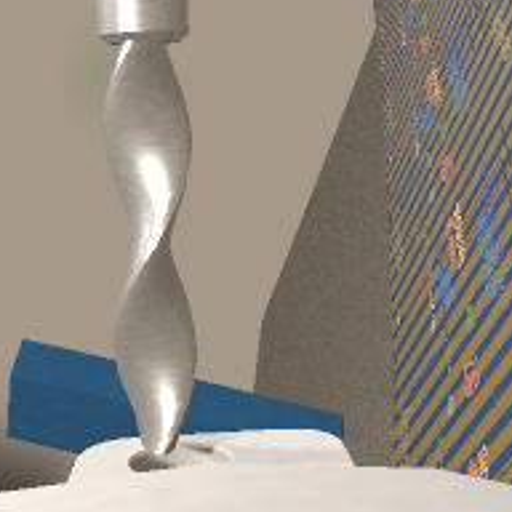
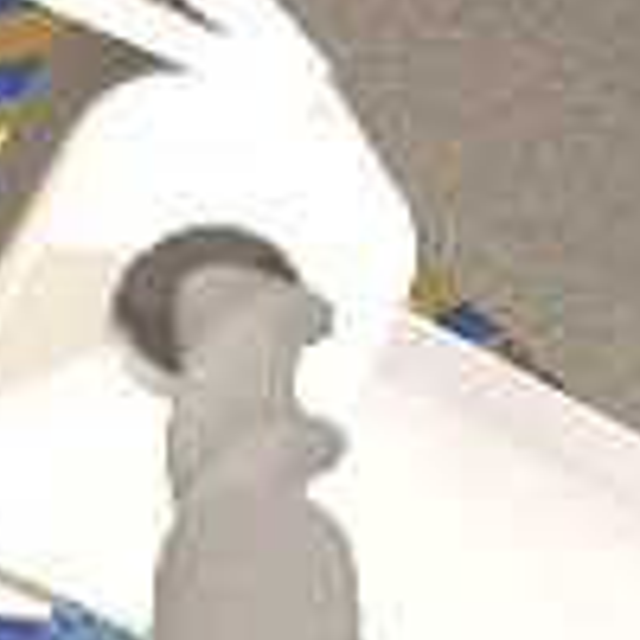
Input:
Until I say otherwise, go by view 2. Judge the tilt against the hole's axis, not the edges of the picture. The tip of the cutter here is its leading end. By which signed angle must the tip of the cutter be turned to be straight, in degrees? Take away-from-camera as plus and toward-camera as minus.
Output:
-3°
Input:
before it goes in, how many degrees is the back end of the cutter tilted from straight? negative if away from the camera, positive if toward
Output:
+3°
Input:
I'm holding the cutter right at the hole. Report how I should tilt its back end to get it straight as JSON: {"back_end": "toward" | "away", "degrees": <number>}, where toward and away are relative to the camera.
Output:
{"back_end": "away", "degrees": 3}
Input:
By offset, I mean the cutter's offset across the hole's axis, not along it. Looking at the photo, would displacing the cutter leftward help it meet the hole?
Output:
Yes
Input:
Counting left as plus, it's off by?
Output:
-2.9 mm
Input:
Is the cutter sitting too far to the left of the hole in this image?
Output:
No
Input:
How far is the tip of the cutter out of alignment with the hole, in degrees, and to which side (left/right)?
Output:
6 degrees, right
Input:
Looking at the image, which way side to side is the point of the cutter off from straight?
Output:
Right
